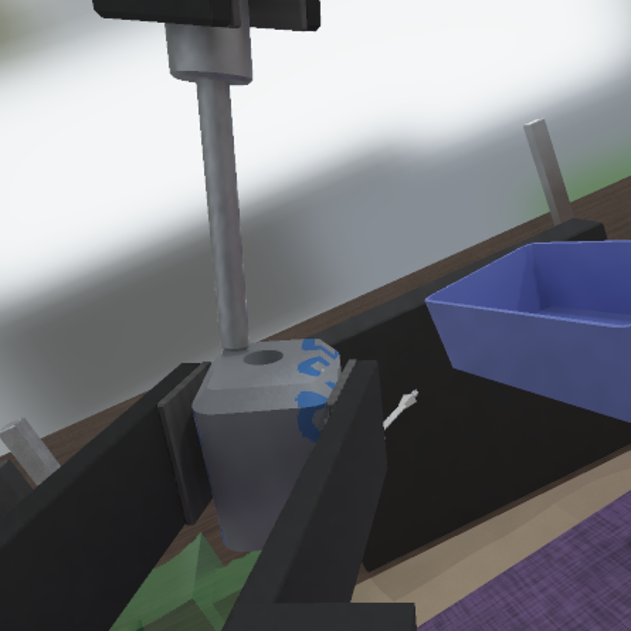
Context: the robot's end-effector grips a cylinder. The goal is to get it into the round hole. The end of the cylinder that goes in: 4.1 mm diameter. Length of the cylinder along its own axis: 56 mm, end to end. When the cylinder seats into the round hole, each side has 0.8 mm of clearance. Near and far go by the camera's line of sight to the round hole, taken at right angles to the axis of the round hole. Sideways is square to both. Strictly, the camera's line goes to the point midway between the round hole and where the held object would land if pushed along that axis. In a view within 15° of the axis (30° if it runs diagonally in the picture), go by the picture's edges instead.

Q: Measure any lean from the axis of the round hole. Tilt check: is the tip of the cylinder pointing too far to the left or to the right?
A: left

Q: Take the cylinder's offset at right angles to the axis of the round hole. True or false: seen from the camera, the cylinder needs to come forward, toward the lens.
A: True

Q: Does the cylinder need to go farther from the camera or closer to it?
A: Closer to the camera, by 4 mm.

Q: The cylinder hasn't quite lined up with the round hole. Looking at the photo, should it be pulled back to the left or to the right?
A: It should be pulled back to the right.

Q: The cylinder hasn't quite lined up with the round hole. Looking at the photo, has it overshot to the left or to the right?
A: It has overshot to the left.

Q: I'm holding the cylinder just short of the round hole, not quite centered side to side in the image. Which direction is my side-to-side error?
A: Leftward.

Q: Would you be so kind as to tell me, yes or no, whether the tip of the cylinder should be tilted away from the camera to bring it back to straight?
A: Yes

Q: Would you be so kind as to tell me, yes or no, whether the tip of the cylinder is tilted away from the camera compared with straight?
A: No

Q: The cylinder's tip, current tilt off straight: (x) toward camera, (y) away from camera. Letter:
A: x
